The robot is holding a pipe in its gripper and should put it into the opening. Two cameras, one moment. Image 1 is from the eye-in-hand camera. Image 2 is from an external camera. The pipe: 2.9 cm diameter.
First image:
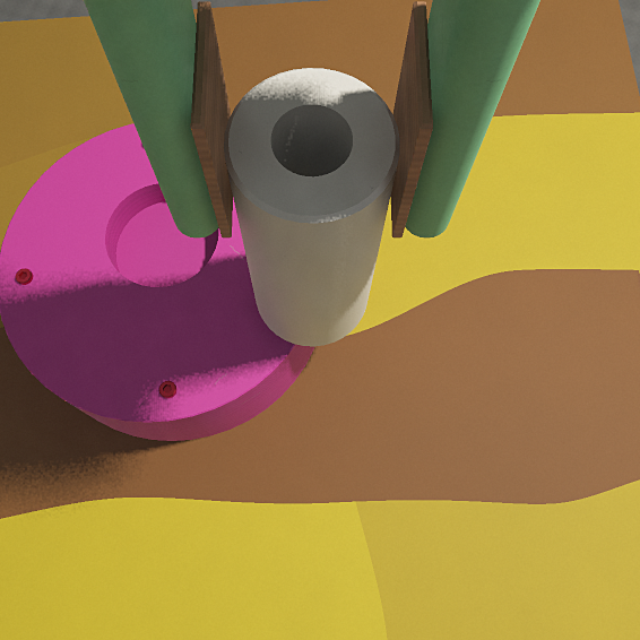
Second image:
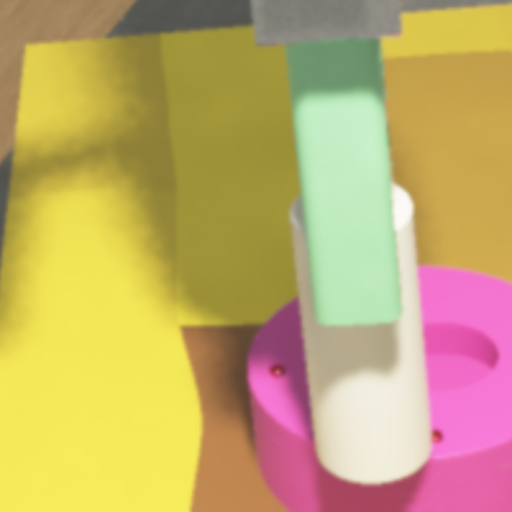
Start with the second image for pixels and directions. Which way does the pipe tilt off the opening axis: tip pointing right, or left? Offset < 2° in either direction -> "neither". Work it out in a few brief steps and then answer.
Tip at (373, 444)
30 mm back along its center line: (364, 347)
If it were straight, that would be at (366, 345)
The difference has a component of 1.8 px left
At about 4.08 px/mm, that's 1.8 / 4.08 = 0.4 mm
Its rear end leans asin(0.4 / 30) = 1° that way, so its tip points right
=> neither
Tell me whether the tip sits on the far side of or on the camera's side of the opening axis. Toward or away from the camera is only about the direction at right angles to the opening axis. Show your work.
The second image: tip at (373, 444), opening at (440, 355)
The first image: tip at (311, 292), opening at (161, 233)
Let g be the gap along the axis, d the offset away from the second image's camera, and s the offset to the right in the second image
s ≈ -18.6 mm
In the second image it looks -21.3 mm out along the axis: 0.82 g + 0.57 d + 0.01 s = -21.3
In the first image it looks 26.8 mm across the axis (right is positive): -0.88 d + 0.47 s = 26.8
Solving: g = 2.3 mm, d = -40.4 mm
=> Camera's side
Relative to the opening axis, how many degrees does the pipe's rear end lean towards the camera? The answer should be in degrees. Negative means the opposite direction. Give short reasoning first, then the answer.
Tip at (373, 444)
30 mm back along its center line: (364, 347)
If it were straight, that would be at (366, 345)
The difference has a component of 2.5 px towards the camera
At about 2.36 px/mm, that's 2.5 / 2.36 = 1.1 mm
Its rear end leans asin(1.1 / 30) = 2° that way, so its tip points away from the camera
=> 2
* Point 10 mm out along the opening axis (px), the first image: (152, 216)
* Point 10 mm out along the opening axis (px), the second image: (438, 324)
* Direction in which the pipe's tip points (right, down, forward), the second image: [0.14, 0.89, 0.43]
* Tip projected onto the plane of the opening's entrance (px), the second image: (374, 452)
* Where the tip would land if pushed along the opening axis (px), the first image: (312, 295)
